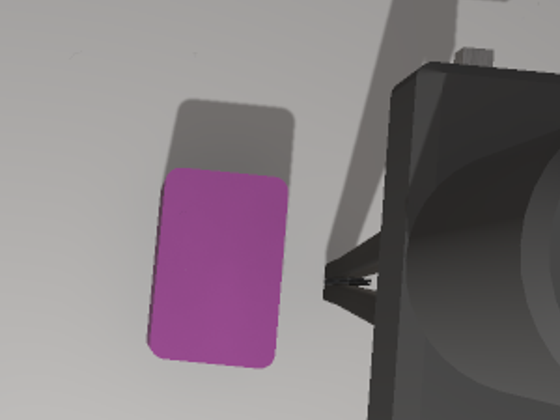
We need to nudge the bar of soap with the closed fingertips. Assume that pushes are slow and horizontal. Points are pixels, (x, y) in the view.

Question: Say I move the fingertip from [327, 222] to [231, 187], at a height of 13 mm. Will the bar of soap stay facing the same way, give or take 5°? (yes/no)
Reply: no
